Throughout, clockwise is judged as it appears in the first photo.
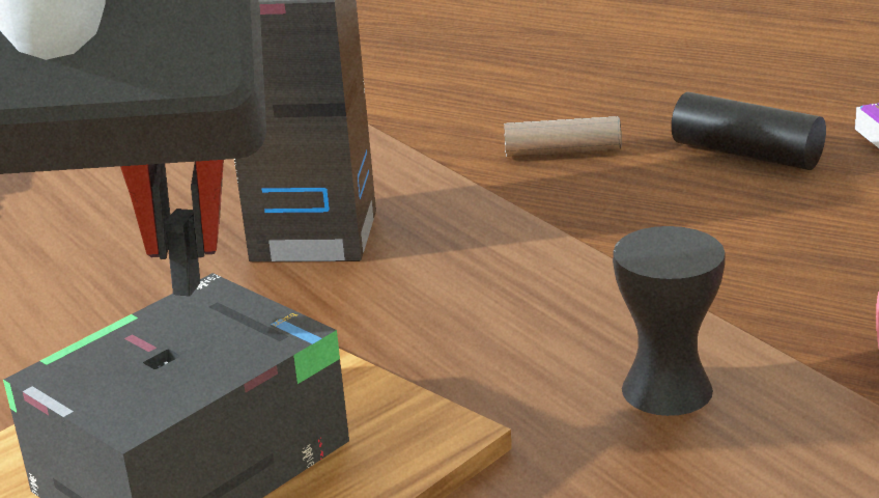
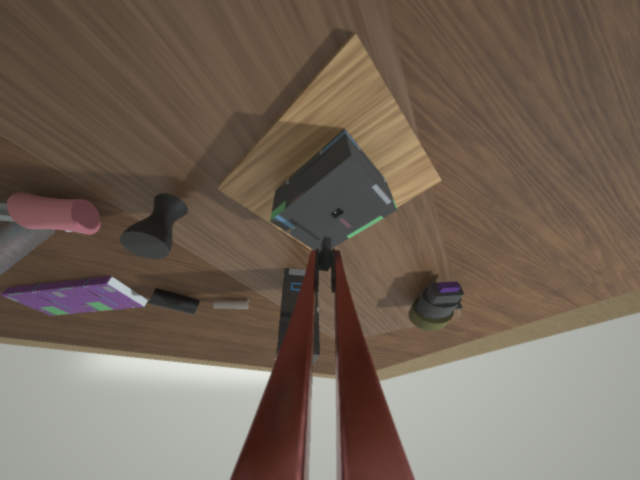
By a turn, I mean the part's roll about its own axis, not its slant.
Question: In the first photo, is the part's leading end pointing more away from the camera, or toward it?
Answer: away
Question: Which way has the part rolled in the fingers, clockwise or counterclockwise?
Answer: clockwise
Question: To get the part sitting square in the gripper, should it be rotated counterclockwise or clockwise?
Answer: counterclockwise
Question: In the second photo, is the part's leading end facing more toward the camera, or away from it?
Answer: away
